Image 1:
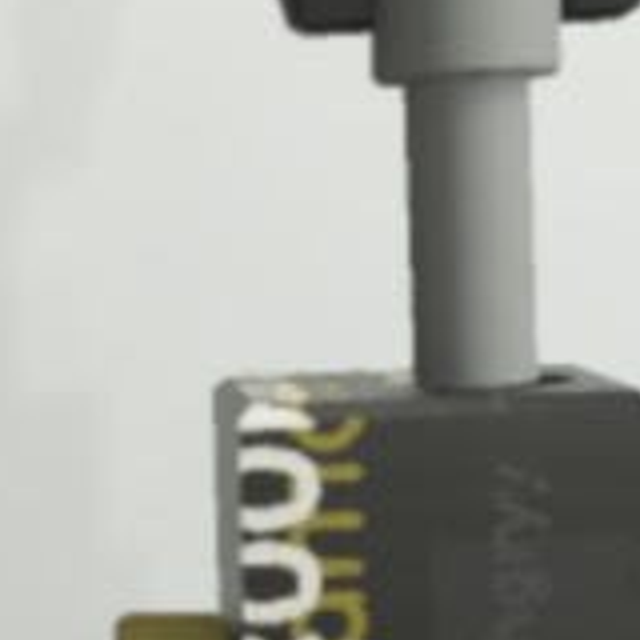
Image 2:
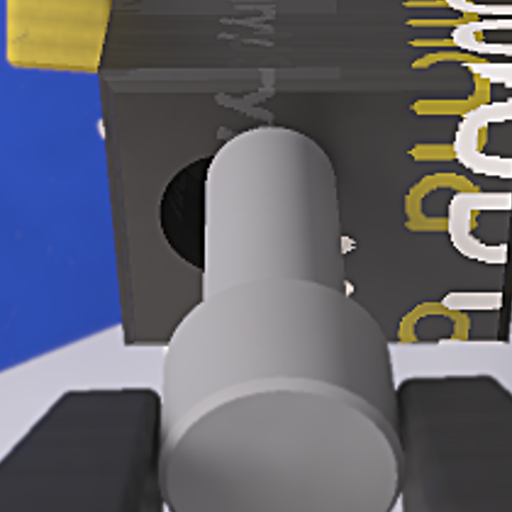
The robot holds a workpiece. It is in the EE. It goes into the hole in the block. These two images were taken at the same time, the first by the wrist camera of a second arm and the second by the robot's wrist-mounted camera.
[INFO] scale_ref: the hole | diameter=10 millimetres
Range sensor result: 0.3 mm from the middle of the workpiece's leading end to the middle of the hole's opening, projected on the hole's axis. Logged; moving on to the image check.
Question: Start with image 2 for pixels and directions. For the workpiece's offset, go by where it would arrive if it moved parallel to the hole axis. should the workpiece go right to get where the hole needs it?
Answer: no
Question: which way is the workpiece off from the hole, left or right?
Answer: right
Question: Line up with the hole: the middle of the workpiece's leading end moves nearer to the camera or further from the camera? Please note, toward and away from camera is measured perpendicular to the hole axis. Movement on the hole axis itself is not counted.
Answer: Further
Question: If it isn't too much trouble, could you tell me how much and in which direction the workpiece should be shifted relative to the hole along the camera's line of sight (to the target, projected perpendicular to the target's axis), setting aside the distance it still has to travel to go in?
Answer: 2.8 mm away from the camera
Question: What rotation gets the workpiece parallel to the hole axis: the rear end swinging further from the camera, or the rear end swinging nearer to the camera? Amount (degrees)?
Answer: 1 degree nearer
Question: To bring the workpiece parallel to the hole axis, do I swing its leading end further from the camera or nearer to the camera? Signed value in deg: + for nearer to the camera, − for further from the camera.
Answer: -1
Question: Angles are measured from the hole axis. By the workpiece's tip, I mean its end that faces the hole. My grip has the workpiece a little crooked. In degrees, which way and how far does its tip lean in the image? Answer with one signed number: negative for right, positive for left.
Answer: 2°
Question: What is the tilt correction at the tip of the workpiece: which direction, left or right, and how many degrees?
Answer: Right, 2°
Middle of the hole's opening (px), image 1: [510, 379]
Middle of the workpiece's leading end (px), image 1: [475, 380]
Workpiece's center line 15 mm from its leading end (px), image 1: [469, 177]
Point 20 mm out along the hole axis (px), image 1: [510, 111]
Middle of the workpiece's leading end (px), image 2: [270, 186]
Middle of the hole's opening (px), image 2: [227, 216]
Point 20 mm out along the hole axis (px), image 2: [217, 378]
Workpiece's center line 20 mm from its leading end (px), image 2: [277, 350]
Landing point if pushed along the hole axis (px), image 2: [270, 184]
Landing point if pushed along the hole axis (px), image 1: [475, 384]
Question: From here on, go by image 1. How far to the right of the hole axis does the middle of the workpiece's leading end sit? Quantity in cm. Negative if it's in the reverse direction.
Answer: -0.26
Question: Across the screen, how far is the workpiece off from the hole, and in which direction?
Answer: 2.6 mm to the left
